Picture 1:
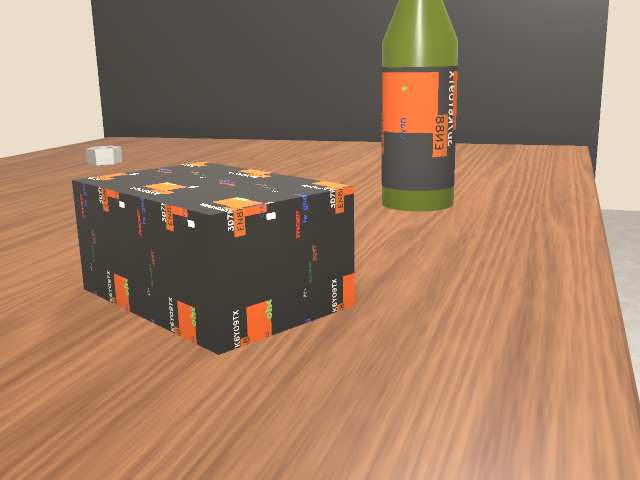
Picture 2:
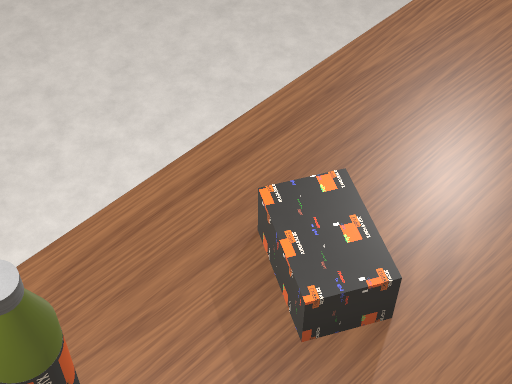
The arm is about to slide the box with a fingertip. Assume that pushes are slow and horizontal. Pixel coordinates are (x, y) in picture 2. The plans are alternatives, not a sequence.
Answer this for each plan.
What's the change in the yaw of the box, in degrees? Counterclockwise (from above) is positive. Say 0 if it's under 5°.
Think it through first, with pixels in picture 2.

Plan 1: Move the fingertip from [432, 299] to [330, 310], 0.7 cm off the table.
Center of mass: [324, 252]
Looking along the push, its line passes 4.2 cm left of the center of mass.
Pushing on the left turns it clockwise.
Answer: -33

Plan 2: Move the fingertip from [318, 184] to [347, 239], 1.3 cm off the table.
Center of mass: [324, 252]
Looking along the push, its line passes 2.9 cm left of the center of mass.
Pushing on the left turns it clockwise.
Answer: -26
